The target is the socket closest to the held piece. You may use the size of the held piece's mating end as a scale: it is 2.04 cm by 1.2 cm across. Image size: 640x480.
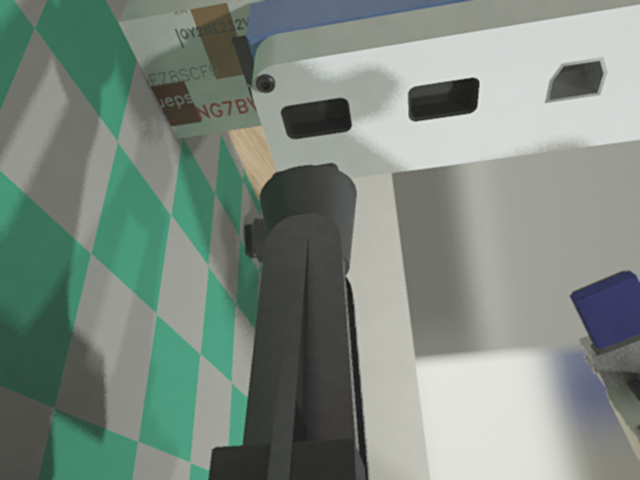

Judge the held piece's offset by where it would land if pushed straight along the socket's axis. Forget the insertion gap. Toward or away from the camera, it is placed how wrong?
Too far away from the camera
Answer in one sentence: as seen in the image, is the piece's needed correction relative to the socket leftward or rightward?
Its needed correction is rightward.
